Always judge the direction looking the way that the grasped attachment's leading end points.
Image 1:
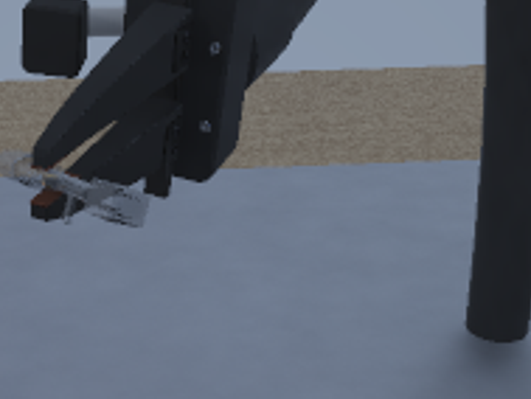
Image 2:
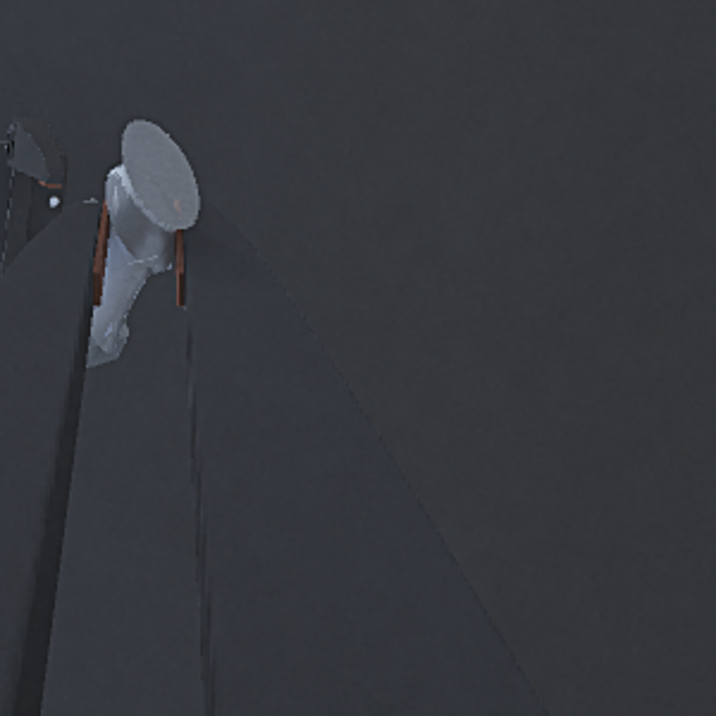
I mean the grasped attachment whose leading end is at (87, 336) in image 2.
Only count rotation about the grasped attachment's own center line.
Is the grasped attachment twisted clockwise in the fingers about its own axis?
no
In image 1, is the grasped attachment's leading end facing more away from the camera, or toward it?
toward
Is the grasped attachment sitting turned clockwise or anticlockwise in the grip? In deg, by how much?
anticlockwise, 22°
